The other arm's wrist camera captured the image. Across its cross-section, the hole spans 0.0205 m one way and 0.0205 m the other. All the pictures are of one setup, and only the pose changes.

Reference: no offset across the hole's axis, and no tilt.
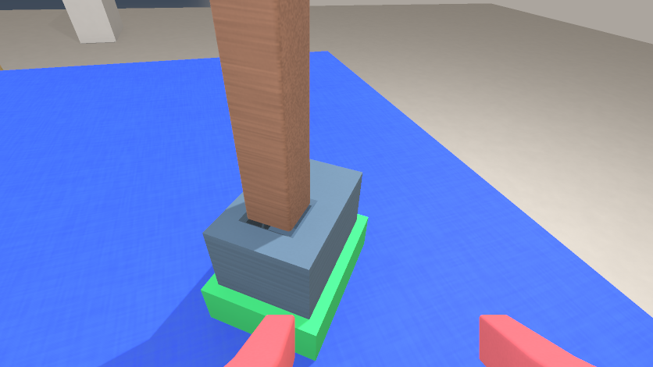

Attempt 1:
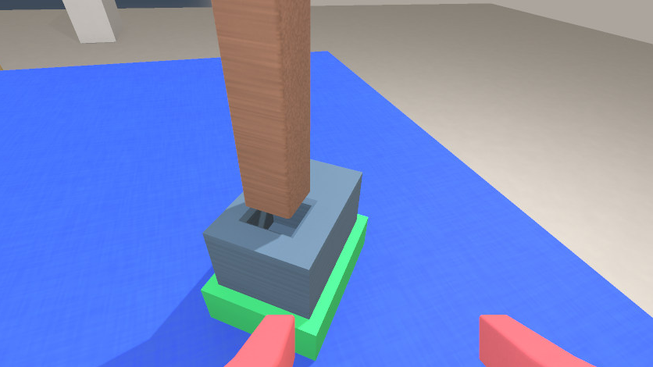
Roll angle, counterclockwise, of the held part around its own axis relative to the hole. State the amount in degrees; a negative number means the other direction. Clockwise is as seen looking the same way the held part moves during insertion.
0
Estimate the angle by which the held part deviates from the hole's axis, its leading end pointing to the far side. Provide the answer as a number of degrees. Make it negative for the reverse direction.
0
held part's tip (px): [278, 197]
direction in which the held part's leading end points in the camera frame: [-0.05, 0.77, 0.63]
